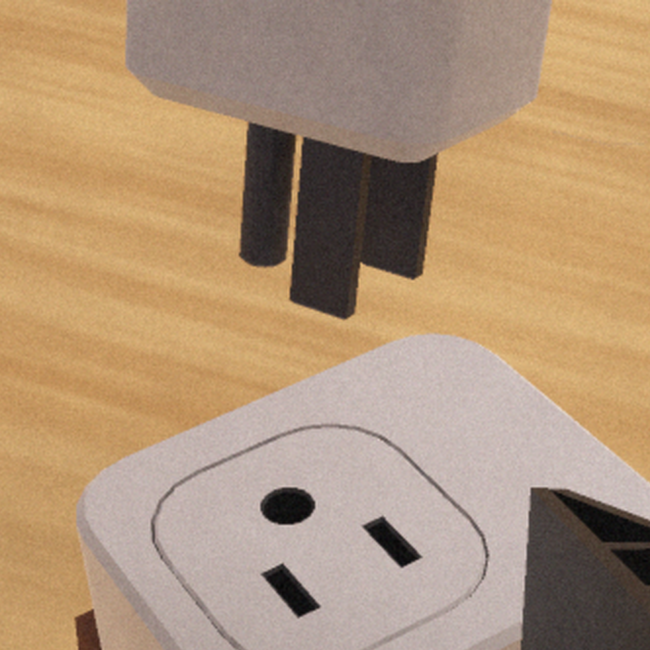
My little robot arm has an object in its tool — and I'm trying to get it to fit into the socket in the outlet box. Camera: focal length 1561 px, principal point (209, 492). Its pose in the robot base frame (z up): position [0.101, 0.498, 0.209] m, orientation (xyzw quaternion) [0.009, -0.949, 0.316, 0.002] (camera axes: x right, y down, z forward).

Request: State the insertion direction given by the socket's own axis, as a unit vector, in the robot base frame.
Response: [-0.10, 0.17, -0.98]

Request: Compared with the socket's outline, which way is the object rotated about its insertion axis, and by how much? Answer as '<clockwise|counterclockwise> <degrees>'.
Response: counterclockwise 25

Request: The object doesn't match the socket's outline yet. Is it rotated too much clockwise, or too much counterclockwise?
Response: It's rotated too much counterclockwise.

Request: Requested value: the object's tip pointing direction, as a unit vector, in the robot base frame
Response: [0.04, 0.38, -0.92]
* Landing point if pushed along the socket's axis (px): (323, 499)

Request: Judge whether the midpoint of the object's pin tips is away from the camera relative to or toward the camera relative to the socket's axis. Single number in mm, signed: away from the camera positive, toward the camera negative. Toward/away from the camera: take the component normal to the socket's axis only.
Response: 6

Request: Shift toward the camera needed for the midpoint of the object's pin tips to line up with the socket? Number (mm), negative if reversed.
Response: 6

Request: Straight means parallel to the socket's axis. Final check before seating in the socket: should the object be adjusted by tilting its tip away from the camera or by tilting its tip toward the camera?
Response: It should be adjusted by tilting its tip 13° away from the camera.

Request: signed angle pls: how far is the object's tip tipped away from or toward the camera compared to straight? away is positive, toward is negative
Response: -13°

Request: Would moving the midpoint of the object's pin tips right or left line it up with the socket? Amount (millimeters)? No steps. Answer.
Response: Left, 1 mm

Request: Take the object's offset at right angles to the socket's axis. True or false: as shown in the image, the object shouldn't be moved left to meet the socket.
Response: False
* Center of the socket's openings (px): (315, 537)
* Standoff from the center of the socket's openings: 30 mm
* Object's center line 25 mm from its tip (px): (335, 15)
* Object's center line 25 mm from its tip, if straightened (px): (300, 39)

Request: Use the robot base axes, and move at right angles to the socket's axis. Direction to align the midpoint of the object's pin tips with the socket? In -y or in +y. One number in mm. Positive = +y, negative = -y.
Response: 6

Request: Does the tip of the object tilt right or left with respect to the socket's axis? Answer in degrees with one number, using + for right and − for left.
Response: -8

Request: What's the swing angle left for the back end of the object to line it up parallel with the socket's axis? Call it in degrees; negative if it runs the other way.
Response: 8
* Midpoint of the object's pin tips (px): (312, 276)
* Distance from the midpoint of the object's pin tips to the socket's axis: 6 mm
